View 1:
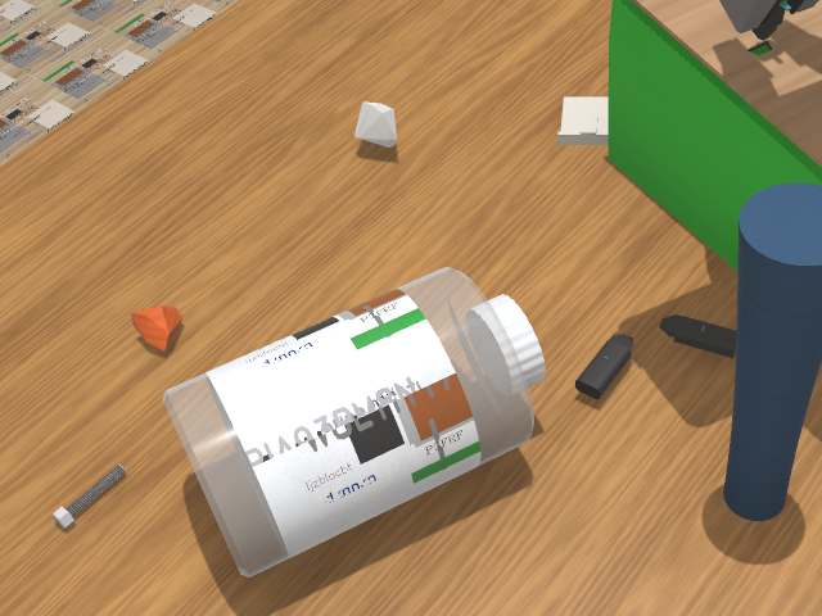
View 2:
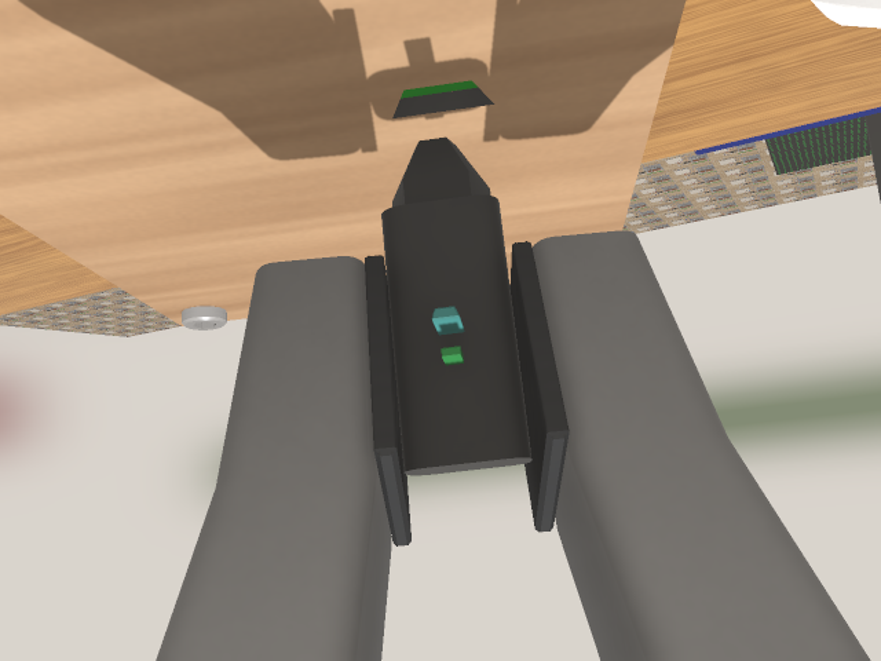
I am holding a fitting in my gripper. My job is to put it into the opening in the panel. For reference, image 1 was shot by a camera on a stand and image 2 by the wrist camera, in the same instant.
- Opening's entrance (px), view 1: (761, 48)
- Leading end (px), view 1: (764, 37)
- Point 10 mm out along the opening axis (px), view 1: (766, 24)
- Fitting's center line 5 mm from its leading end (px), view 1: (766, 25)
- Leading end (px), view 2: (433, 143)
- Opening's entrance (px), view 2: (440, 98)
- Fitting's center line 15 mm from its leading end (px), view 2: (452, 317)
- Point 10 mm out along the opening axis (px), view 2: (452, 211)
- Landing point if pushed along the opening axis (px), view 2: (429, 105)
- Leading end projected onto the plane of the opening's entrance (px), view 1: (762, 46)
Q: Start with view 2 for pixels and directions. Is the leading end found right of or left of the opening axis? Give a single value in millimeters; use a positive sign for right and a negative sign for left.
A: -1
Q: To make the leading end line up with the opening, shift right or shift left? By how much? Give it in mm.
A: 1 mm right
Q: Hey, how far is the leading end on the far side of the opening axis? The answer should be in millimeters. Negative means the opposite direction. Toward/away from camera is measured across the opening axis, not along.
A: 1
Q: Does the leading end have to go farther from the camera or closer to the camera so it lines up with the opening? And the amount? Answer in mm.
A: 1 mm closer
